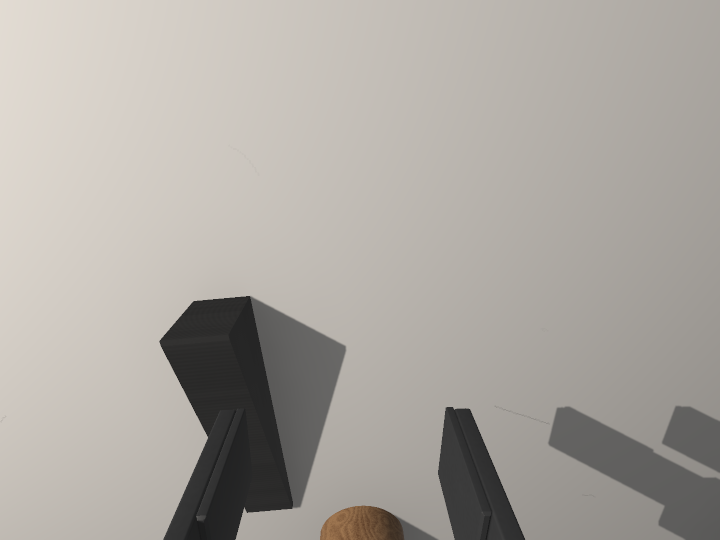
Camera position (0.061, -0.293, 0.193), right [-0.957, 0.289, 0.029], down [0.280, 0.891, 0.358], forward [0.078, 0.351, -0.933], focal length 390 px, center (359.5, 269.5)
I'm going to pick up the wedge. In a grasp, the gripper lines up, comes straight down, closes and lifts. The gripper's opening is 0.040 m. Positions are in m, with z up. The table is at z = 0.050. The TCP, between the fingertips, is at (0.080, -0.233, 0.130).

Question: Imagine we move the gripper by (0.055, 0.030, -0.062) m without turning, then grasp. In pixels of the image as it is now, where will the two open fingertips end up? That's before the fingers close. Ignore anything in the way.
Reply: (186, 411) and (288, 410)

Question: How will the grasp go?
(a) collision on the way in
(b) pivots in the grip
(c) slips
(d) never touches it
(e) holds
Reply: e
